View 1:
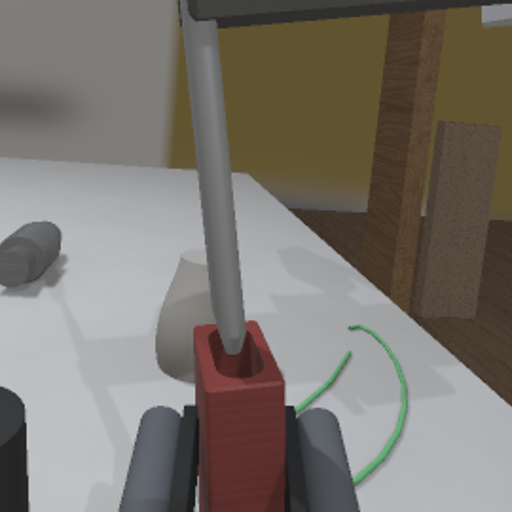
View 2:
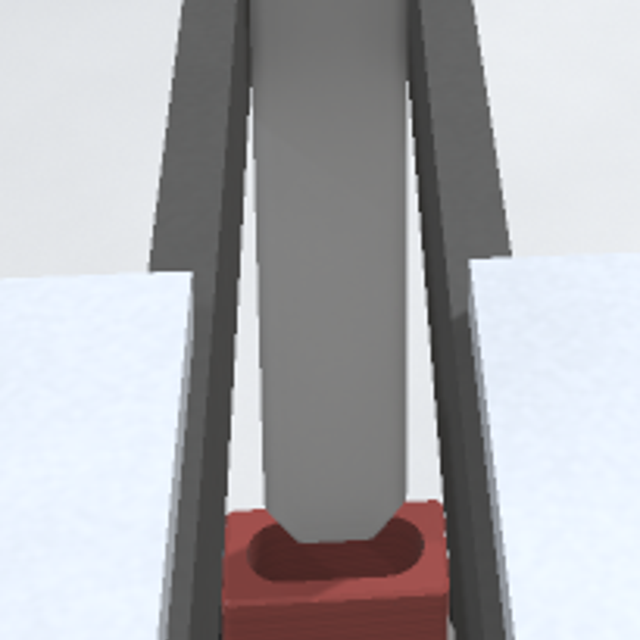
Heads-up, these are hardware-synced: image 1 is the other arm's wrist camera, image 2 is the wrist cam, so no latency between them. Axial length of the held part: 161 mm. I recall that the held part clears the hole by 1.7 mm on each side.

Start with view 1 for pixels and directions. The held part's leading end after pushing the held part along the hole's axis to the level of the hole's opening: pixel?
(230,350)
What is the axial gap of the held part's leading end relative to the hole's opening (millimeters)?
1.5
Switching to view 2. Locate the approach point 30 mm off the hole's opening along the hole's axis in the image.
(333,300)
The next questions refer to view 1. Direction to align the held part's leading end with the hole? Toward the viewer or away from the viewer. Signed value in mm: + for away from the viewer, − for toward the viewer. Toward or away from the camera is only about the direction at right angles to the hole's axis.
0.1
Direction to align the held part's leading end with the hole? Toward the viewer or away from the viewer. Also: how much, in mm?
0.1 mm away
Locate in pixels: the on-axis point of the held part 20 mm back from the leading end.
(218,222)
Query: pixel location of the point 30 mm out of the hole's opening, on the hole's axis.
(230,167)
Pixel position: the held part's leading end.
(230,342)
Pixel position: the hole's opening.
(234,350)
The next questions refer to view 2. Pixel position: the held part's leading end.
(336,532)
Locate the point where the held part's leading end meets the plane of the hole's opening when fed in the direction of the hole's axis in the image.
(336,543)
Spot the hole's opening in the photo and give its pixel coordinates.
(335,548)
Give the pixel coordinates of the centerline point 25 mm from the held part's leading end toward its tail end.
(332,313)
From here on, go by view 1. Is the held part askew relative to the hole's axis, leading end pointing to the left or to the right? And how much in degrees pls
4 deg right
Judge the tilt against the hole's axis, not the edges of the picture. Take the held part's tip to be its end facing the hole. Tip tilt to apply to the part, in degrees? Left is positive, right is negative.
+4°
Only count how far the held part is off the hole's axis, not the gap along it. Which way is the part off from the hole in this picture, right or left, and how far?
Left, 0.6 mm
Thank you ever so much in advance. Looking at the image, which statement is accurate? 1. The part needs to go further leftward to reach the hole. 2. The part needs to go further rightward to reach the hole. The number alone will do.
2
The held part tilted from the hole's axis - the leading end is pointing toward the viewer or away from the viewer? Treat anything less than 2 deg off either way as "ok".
ok
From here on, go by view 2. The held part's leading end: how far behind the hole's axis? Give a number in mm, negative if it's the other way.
0.6
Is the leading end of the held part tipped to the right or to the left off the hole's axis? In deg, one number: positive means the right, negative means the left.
0
